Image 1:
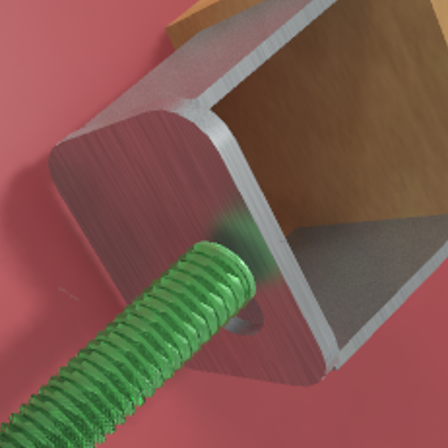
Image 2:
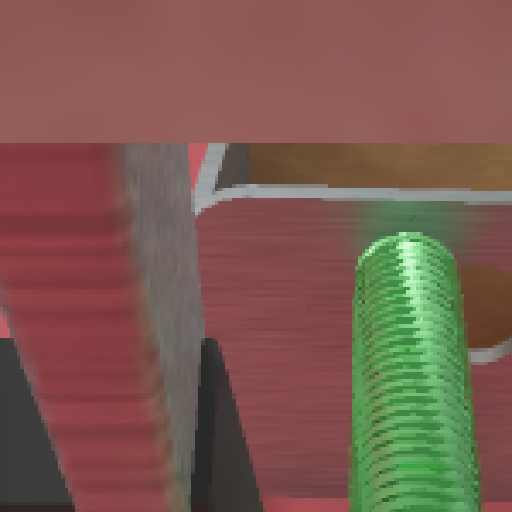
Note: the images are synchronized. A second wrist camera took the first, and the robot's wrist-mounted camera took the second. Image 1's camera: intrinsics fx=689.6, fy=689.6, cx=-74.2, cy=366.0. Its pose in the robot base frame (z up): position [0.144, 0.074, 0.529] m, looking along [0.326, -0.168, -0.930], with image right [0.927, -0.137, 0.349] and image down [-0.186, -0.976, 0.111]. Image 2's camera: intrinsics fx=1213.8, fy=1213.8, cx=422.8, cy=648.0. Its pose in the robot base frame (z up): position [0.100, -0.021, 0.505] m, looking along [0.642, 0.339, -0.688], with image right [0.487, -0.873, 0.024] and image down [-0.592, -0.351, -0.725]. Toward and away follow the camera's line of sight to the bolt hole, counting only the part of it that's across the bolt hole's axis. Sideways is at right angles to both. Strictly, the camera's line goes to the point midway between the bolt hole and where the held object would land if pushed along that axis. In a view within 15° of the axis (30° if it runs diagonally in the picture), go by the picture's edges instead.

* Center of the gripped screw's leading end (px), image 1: [222, 271]
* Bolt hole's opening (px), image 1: [227, 305]
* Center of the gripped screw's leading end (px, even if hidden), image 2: [407, 279]
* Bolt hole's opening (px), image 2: [475, 315]
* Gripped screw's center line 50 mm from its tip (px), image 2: [415, 489]
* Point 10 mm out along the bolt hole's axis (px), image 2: [478, 348]
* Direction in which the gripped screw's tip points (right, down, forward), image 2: [-0.03, -0.71, 0.70]
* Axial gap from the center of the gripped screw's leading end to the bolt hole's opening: 2 mm
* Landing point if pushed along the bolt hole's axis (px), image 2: [407, 272]
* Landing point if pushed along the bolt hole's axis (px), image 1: [230, 263]

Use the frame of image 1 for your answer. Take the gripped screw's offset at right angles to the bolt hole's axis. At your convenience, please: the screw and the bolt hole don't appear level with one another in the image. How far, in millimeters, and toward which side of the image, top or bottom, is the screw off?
Toward the top, 6 mm

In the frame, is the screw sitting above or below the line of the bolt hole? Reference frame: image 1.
Above

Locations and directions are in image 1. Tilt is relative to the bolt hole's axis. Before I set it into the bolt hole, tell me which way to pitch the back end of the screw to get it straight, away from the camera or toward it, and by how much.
Toward the camera by 3°

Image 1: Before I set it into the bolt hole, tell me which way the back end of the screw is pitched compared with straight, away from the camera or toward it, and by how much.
Away from the camera by 3°

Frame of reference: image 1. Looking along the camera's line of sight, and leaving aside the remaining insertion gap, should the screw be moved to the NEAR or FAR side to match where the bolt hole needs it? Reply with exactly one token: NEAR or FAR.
FAR

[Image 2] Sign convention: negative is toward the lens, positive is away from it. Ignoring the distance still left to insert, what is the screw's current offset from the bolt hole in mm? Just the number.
-8

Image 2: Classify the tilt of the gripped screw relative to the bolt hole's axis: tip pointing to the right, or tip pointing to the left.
Left

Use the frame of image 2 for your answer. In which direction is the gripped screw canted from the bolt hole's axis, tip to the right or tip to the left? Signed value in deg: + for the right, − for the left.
-2
